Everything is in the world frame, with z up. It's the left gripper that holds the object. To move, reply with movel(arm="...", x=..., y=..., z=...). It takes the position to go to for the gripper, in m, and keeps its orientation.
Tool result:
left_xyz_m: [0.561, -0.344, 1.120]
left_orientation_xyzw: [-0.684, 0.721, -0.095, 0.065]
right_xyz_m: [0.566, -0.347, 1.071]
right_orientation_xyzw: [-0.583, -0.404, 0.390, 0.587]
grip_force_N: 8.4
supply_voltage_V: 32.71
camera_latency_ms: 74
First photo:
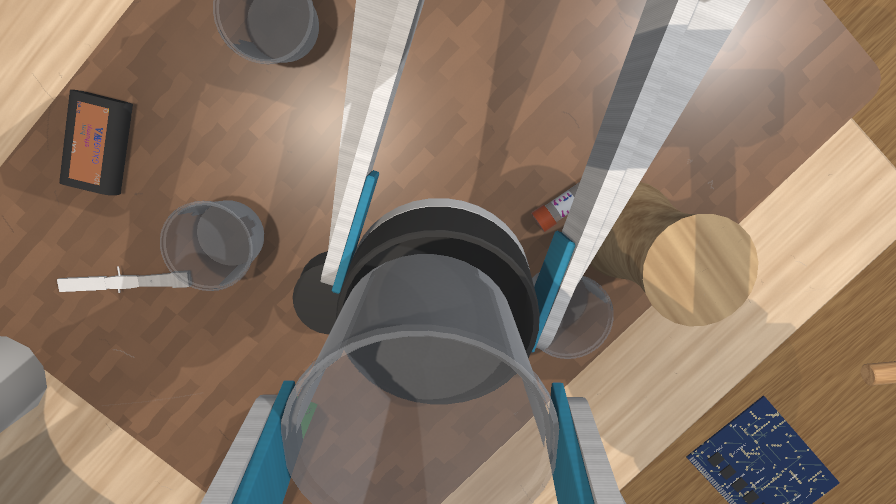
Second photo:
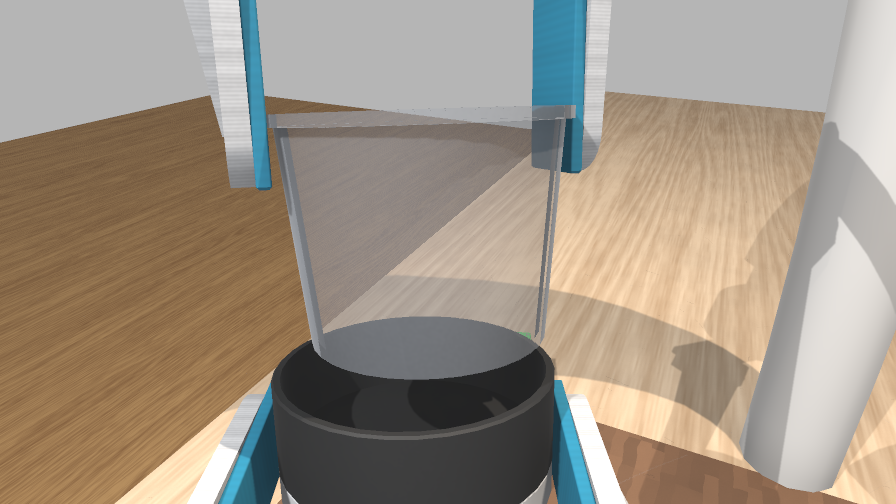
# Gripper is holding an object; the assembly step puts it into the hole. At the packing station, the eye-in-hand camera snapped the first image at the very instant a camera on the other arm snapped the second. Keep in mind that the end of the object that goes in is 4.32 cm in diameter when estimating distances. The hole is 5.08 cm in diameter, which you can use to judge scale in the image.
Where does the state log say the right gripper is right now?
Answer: [0.566, -0.347, 1.071]
